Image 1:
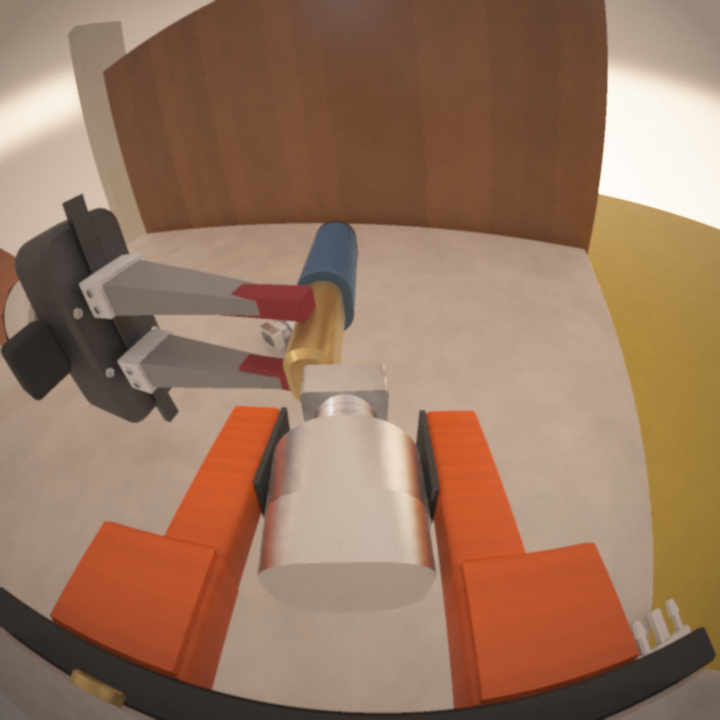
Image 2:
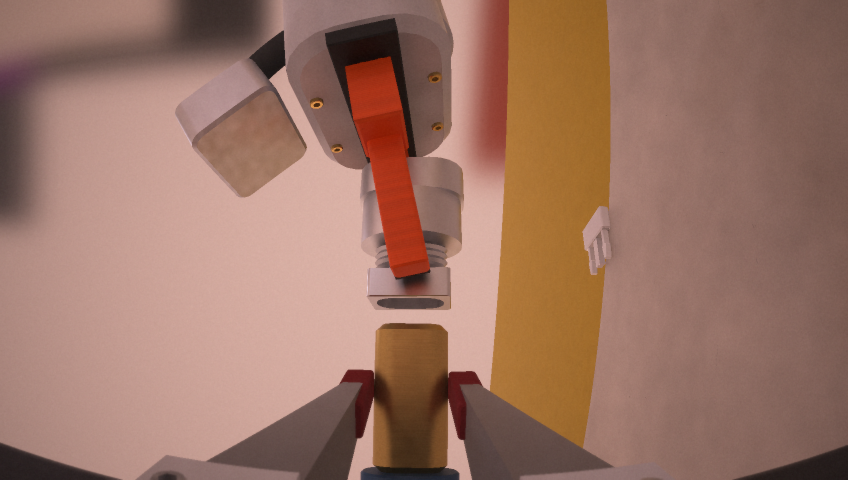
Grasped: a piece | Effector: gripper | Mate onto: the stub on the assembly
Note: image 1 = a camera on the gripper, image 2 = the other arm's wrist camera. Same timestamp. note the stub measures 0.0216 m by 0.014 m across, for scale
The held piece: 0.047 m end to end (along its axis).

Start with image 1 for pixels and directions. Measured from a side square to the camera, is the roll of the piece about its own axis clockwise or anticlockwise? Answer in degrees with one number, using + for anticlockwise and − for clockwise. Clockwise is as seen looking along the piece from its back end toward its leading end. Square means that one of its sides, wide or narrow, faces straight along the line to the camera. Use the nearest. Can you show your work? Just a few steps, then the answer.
Across its leading end, its midline runs from x=309, y=405 to x=383, y=402
Square to the camera, that would run from x=309, y=404 to x=383, y=403
So it's rolled about 2° anticlockwise
Answer: 2
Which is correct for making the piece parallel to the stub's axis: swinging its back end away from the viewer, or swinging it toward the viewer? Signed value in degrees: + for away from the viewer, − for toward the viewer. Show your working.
Leading end at x=346, y=404
30 mm back along its center line: x=347, y=512
If it were straight, that would be at x=340, y=513
The difference has a component of 0.9 px toward the viewer
At about 2.26 px/mm, that's 0.9 / 2.26 = 0.4 mm
Its back end leans asin(0.4 / 30) = 1° that way, so its leading end points away from the viewer
Answer: 1
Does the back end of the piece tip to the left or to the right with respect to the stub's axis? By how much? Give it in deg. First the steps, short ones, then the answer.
Leading end at x=346, y=404
30 mm back along its center line: x=347, y=512
If it were straight, that would be at x=340, y=513
The difference has a component of 6.9 px to the right
At about 5.14 px/mm, that's 6.9 / 5.14 = 1.3 mm
Its back end leans asin(1.3 / 30) = 2° that way, so its leading end points to the left
Answer: Right, 2°
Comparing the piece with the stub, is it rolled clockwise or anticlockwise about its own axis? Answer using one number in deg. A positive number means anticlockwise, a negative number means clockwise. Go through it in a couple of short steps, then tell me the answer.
Across its leading end, its midline runs from x=309, y=405 to x=383, y=402
Matched to the stub, that would run from x=309, y=407 to x=383, y=400
So it's rolled about 5° clockwise
Answer: -5
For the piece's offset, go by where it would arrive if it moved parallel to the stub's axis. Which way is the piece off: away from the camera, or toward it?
toward
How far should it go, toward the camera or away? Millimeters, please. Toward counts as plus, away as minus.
-3.1 mm
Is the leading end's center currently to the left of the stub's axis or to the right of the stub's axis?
Right
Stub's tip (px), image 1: x=310, y=383
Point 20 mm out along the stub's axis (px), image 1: x=300, y=441
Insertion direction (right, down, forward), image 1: [0.01, -0.62, 0.78]
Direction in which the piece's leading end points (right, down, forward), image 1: [-0.03, -0.62, 0.78]
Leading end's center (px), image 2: x=410, y=303
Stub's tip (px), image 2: x=411, y=326
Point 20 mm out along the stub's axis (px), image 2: x=412, y=262
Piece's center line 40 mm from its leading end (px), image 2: x=412, y=193
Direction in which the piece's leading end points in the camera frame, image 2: [-0.01, 0.93, -0.38]
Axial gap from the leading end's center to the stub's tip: 9.0 mm
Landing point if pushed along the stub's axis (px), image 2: x=410, y=331
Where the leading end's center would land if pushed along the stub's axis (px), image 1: x=347, y=379
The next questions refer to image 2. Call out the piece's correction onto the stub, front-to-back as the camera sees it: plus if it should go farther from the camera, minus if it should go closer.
-10.4 mm
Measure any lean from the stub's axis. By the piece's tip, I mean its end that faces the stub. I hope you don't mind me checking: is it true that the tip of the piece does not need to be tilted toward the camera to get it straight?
Yes
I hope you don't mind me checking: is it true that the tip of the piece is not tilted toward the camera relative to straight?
No
